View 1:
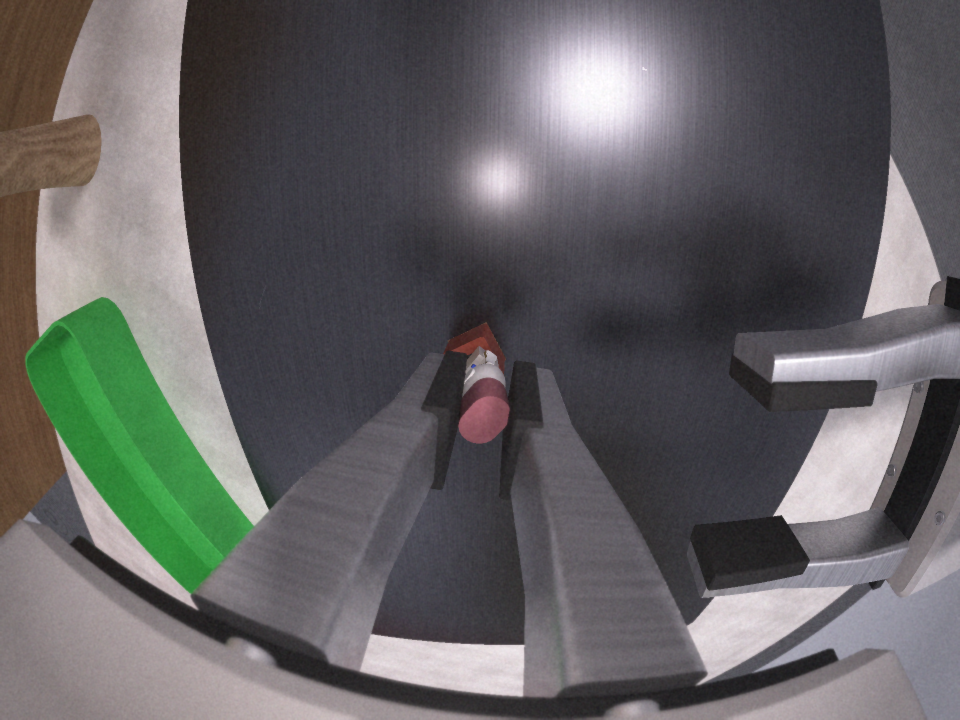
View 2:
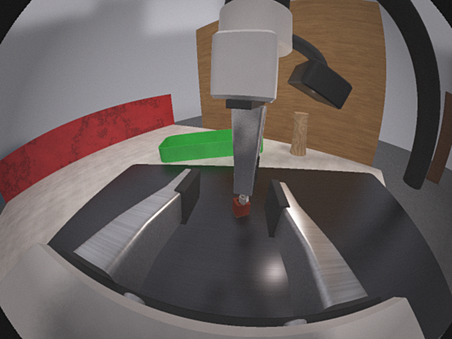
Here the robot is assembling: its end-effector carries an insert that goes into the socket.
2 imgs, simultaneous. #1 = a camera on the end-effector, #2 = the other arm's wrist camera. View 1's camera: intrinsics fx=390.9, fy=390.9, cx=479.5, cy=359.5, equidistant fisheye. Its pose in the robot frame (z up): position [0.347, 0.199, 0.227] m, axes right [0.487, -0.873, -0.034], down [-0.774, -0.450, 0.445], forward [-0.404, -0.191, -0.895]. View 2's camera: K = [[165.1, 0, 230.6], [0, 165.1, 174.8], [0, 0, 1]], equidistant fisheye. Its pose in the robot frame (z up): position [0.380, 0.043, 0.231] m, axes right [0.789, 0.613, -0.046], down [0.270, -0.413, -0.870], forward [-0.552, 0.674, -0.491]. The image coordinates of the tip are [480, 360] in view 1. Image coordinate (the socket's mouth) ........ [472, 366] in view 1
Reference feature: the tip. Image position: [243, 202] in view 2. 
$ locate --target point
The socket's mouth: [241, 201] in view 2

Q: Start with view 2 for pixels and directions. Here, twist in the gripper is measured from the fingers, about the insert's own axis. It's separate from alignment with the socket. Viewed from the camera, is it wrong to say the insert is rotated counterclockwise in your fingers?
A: Yes
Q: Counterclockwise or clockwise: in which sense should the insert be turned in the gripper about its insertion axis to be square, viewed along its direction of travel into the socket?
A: Counterclockwise
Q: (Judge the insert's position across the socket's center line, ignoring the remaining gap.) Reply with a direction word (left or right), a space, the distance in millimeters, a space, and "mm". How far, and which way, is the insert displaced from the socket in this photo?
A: right 2 mm
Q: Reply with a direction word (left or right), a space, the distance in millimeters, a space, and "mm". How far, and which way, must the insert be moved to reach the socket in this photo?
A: left 2 mm
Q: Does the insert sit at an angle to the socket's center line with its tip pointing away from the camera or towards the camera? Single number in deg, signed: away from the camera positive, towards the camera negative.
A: 6
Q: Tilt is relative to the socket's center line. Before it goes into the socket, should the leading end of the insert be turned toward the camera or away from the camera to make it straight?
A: toward
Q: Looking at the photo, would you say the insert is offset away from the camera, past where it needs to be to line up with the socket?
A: No
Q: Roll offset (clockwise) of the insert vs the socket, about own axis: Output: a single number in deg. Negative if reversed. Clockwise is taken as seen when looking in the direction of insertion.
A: -24
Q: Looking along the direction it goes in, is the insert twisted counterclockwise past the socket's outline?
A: Yes.
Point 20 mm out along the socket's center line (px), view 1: [466, 390]
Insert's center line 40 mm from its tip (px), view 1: [484, 418]
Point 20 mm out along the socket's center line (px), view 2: [242, 187]
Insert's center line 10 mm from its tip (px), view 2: [244, 196]
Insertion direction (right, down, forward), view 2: [-0.05, 0.88, 0.46]
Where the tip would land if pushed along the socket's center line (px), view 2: [243, 202]
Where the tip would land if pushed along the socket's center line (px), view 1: [481, 360]
